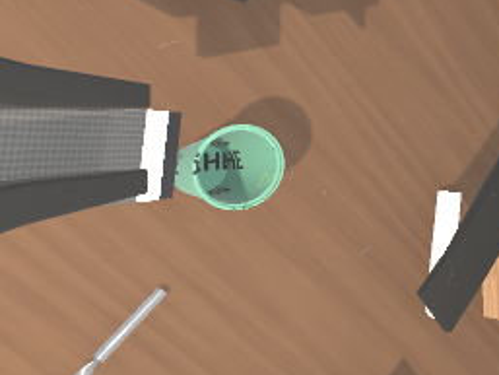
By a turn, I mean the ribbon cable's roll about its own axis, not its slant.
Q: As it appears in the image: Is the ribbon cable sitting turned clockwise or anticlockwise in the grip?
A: clockwise

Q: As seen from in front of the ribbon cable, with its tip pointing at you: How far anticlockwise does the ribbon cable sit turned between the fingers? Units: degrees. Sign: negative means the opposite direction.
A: +3
